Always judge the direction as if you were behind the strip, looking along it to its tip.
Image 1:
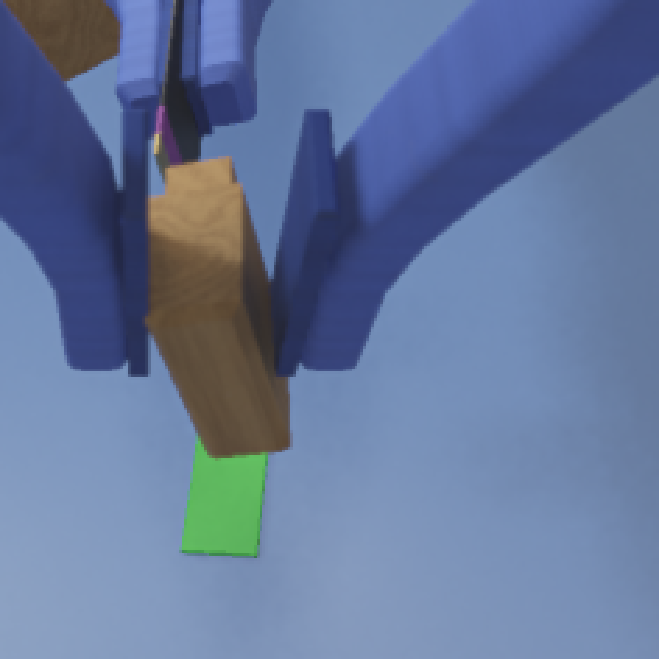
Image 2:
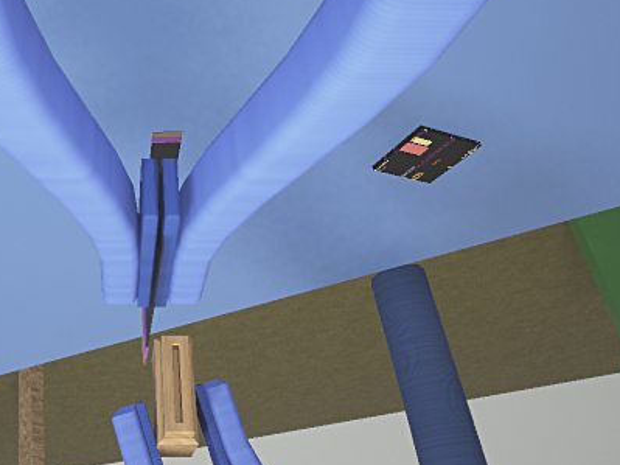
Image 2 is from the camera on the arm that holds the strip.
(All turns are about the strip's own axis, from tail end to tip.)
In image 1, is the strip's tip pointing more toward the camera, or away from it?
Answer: Toward
